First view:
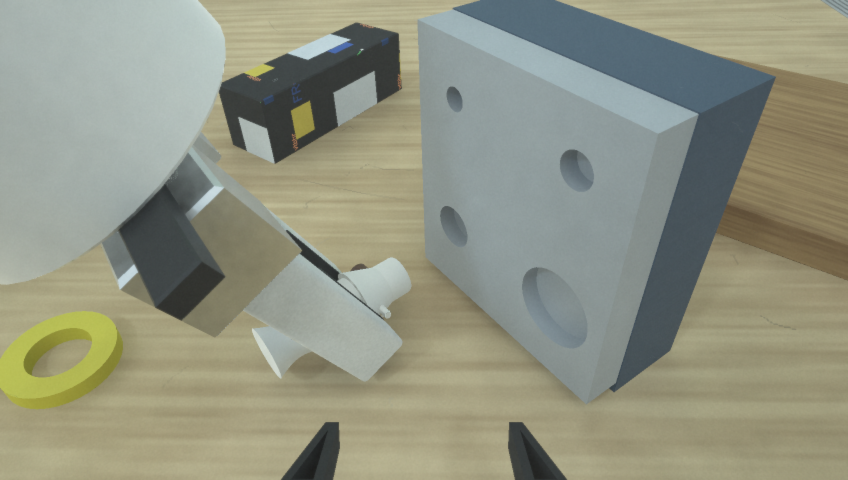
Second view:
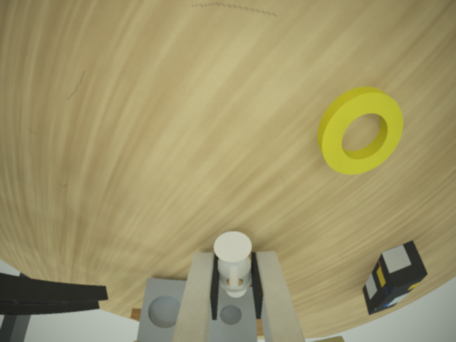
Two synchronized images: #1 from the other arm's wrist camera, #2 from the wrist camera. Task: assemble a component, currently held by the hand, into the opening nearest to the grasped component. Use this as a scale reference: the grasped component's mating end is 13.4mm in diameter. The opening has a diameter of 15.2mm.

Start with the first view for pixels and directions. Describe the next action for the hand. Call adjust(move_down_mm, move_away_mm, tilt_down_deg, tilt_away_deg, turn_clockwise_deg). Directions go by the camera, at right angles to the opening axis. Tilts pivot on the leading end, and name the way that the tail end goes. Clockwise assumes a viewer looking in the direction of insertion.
adjust(-6.5, -12.0, -4, -1, 0)
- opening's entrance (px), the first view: [453, 226]
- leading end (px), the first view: [400, 274]
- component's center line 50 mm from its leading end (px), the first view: [268, 352]
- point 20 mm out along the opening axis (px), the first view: [404, 250]
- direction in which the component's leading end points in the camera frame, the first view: [0.79, -0.45, 0.42]
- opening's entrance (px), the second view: [230, 314]
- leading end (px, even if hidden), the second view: [236, 288]
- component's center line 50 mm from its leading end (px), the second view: [232, 247]
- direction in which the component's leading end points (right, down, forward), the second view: [0.06, 0.80, 0.60]
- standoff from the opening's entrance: 20.2 mm
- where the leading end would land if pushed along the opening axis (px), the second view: [235, 297]
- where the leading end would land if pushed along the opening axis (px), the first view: [447, 250]
